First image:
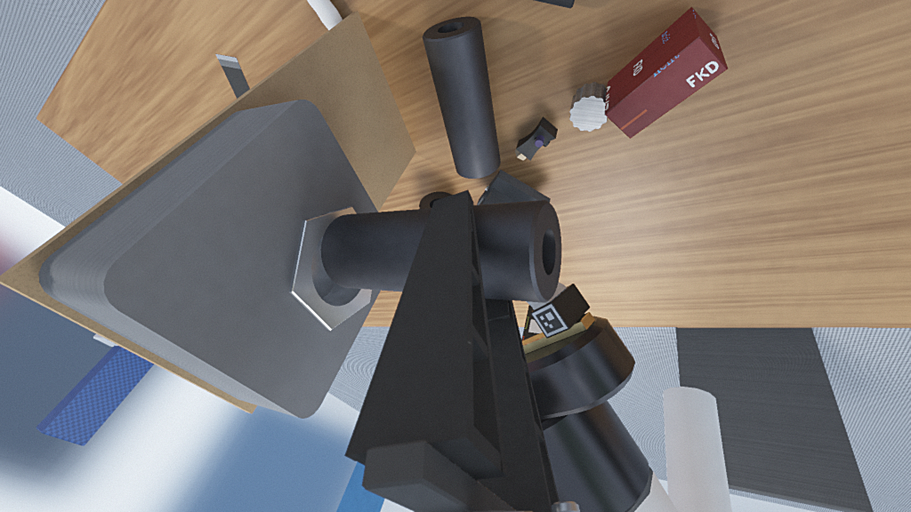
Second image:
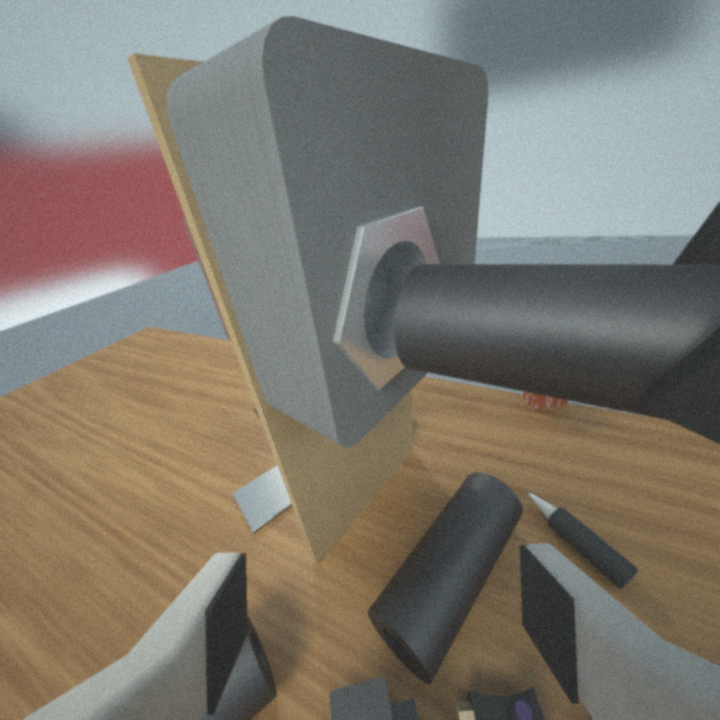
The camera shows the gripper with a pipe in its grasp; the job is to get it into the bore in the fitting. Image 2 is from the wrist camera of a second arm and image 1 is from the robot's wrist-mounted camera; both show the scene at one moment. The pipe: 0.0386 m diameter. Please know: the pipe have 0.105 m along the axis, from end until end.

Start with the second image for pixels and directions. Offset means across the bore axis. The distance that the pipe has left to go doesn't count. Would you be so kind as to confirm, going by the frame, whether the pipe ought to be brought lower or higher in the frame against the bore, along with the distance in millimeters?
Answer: Higher, 4.2 mm

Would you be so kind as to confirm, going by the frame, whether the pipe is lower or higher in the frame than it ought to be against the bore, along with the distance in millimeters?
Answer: Lower, 4.2 mm

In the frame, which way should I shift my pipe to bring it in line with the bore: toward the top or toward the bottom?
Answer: top

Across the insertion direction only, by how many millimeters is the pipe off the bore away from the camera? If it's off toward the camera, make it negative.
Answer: +7.3 mm

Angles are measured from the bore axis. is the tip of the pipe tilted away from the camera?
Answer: no

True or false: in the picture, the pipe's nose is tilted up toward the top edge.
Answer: False

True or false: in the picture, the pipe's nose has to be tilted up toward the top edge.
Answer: True

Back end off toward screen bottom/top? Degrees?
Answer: Toward screen top, 6°
